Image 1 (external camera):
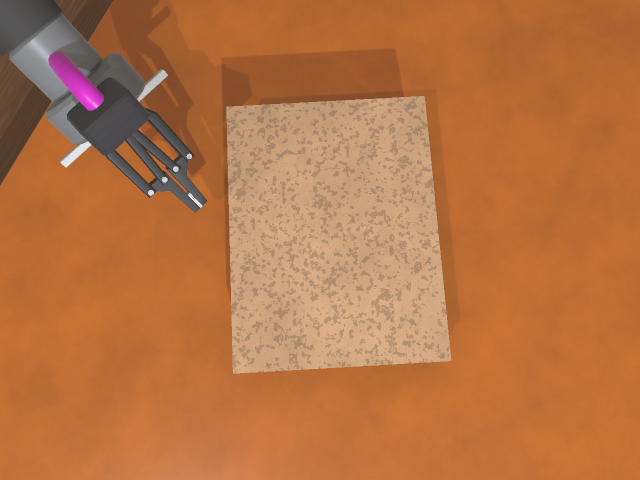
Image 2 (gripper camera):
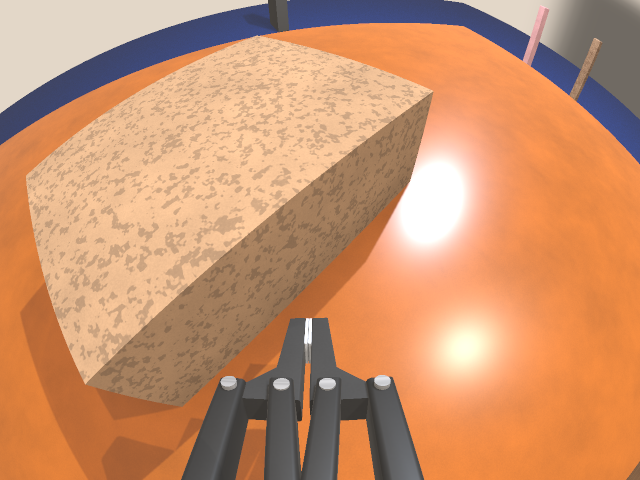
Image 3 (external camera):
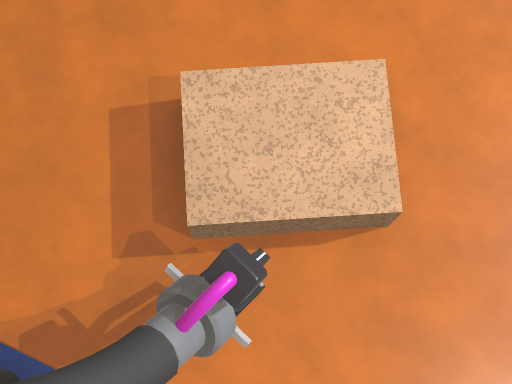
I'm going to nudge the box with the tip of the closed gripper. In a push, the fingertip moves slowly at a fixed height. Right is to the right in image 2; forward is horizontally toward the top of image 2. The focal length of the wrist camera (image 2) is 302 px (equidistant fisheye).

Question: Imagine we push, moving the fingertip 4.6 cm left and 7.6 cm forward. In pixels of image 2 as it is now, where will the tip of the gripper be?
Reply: (228, 188)

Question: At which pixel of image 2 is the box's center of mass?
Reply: (215, 169)

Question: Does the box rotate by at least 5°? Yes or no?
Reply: No

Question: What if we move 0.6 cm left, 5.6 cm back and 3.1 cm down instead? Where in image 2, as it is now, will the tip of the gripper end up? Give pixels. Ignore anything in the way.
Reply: (299, 460)

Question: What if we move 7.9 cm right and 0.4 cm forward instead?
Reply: (489, 309)

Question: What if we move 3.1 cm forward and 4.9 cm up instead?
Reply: (303, 181)

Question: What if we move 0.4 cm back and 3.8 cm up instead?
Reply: (302, 300)
